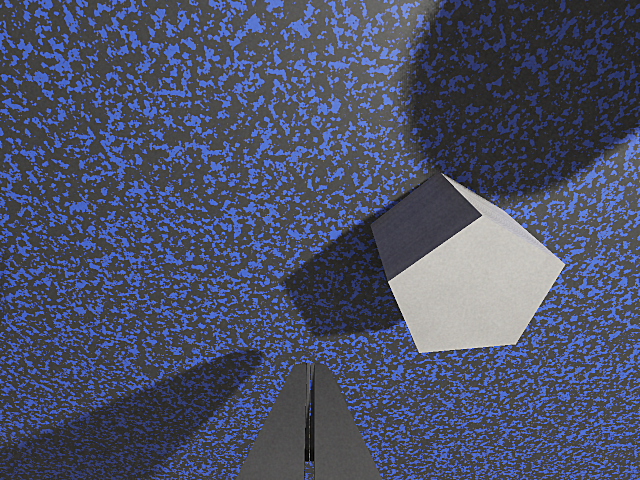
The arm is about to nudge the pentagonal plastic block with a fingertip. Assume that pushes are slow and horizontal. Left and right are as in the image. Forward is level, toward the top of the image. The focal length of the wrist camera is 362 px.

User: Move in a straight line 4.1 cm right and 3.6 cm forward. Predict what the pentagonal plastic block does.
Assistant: It slides along with almost no turn.

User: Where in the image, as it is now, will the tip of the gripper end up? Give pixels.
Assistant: [427, 294]
